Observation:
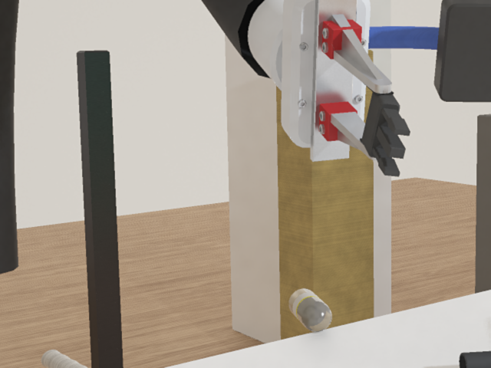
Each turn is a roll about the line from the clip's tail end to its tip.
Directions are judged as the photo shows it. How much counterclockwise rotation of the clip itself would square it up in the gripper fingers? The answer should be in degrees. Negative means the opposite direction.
9

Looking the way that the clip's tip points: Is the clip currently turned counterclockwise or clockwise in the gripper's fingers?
counterclockwise

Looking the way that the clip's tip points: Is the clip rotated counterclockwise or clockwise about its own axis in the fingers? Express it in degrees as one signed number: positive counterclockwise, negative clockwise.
9

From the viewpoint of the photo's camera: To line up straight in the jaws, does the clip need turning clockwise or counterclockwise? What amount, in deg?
counterclockwise, 9 deg
